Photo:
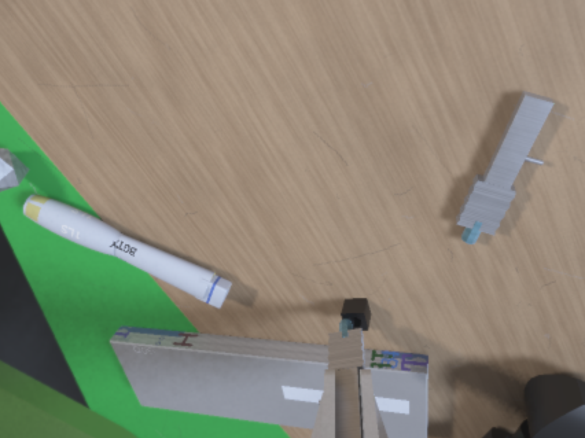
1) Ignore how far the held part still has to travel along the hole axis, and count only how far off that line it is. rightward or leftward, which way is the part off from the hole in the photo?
leftward
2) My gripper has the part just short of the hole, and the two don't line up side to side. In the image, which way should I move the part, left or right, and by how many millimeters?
Right, 3.1 mm
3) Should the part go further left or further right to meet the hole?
right
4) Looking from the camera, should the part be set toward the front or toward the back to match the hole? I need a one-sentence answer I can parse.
It should be set toward the front.
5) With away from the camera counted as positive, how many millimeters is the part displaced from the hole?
1.2 mm
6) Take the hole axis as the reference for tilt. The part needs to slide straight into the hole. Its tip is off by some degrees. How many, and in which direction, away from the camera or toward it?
4 degrees, away from the camera.
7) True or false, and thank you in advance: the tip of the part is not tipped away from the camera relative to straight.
False
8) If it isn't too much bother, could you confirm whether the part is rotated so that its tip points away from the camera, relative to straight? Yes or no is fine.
Yes
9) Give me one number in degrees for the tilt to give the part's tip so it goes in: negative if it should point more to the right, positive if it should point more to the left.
-11°
